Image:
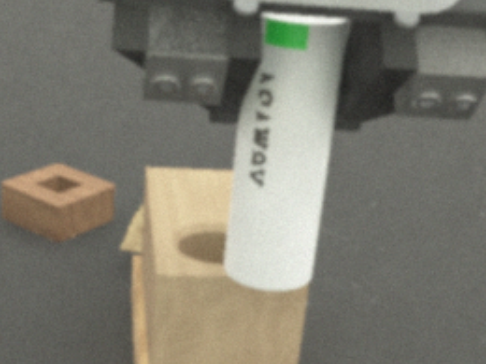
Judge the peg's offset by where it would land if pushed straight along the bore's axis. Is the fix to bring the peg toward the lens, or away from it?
Away from the lens, 17.6 mm.
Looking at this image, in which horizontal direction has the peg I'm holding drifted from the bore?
To the right.
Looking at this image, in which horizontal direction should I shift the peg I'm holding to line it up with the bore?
To the left.
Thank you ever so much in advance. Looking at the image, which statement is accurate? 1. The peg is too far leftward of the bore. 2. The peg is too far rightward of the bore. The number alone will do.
2
